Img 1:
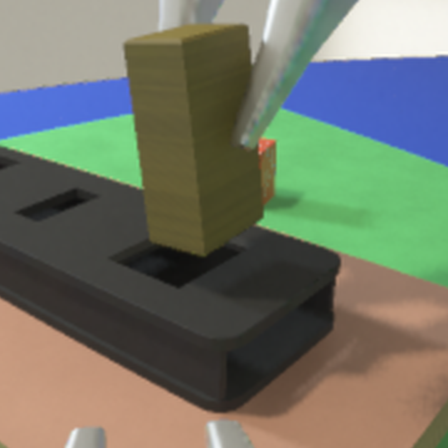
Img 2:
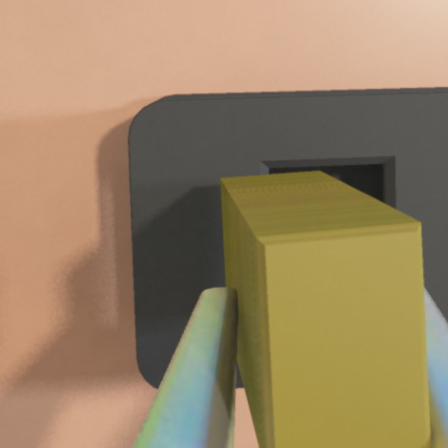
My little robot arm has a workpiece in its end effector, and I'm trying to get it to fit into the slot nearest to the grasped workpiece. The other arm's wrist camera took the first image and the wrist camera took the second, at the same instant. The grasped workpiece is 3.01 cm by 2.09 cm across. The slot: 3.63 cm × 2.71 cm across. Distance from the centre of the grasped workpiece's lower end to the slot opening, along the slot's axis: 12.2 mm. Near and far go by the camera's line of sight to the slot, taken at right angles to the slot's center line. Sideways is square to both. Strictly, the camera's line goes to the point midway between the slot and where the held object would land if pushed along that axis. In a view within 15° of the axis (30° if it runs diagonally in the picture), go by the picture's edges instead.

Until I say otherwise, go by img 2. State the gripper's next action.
Swing the workpiece's back end 6° to the left, pivoting on its tip. Move the workpiece 11.5 mm to the right and 8.5 mm further from the camera. Then push it straight in.
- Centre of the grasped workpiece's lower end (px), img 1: [208, 232]
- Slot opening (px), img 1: [183, 250]
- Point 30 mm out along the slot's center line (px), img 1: [182, 164]
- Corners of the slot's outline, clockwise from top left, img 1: [115, 258], [187, 222], [249, 243], [178, 284]
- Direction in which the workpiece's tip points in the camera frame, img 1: [0.12, 0.90, 0.41]
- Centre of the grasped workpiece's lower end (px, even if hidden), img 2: [273, 245]
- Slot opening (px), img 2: [330, 245]
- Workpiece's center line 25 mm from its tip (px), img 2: [294, 276]
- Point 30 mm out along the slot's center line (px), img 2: [353, 287]
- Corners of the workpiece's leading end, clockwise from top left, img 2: [224, 181], [314, 175], [320, 306], [231, 316]
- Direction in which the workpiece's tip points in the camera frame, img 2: [-0.19, -0.01, 0.98]
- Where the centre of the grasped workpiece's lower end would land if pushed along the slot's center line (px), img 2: [270, 231]
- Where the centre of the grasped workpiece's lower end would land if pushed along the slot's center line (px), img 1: [208, 267]

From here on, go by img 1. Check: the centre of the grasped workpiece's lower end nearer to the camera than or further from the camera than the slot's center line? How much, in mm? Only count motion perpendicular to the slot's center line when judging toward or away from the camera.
11.9 mm nearer

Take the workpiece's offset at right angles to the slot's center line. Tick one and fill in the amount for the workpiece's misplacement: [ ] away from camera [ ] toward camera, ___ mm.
Toward camera, 11.9 mm
